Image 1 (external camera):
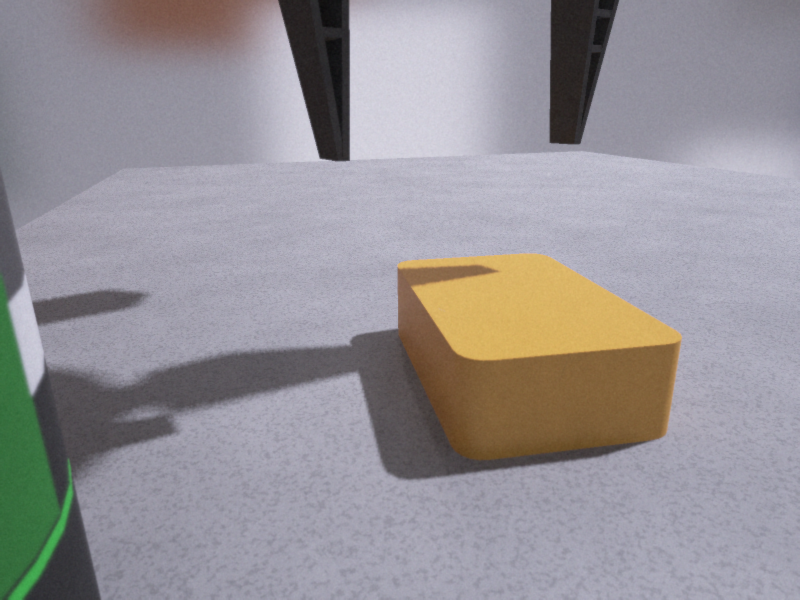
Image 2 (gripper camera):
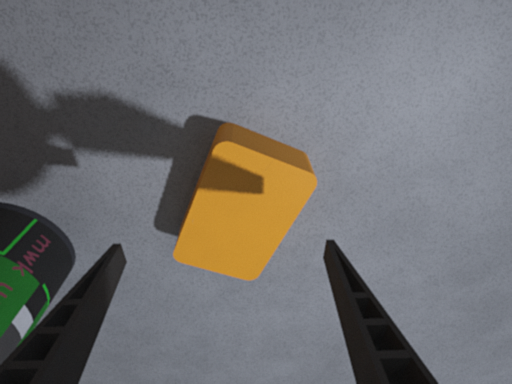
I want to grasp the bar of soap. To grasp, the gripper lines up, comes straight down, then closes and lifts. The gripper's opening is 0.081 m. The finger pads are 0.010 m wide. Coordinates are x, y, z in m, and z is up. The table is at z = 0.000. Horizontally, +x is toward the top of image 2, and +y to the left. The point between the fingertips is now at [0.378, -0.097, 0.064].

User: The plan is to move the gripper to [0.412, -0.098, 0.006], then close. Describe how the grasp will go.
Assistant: A finger catches its edge, and pushes it aside.

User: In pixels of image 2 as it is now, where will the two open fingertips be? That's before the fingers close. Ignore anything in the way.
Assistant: [149, 121] and [309, 120]

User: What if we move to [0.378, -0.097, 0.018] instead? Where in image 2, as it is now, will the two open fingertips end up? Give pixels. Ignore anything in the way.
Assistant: [154, 189] and [305, 187]

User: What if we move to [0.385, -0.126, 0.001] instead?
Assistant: [210, 163] and [351, 161]

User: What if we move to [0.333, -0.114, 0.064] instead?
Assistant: [183, 319] and [347, 315]
